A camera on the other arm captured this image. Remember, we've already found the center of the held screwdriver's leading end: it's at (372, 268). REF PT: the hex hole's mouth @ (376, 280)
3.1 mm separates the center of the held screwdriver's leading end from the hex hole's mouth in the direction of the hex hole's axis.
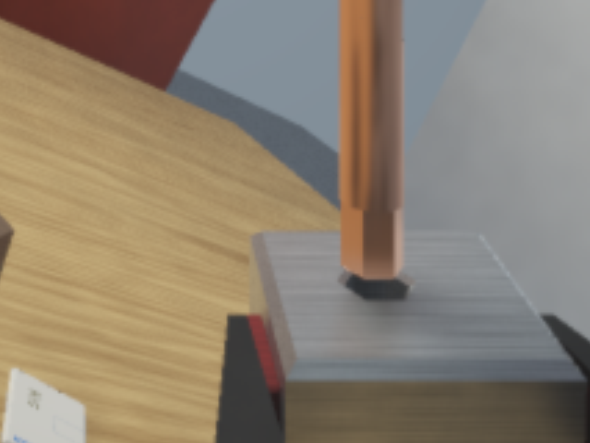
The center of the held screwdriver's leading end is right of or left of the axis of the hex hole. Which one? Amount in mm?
0.7 mm left

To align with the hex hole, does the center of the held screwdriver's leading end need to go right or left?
right

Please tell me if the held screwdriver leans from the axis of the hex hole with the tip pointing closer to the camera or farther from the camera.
closer

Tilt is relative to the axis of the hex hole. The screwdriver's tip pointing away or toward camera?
toward

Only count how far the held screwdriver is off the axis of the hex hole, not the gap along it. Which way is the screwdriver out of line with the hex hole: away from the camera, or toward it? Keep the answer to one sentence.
It is out of line toward the camera.

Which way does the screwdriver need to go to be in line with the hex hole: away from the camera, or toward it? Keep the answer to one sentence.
It needs to go away from the camera.
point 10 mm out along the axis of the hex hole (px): (377, 215)
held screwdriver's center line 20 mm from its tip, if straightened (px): (374, 135)
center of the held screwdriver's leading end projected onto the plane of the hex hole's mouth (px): (371, 289)
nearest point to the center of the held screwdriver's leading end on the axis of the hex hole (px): (376, 260)
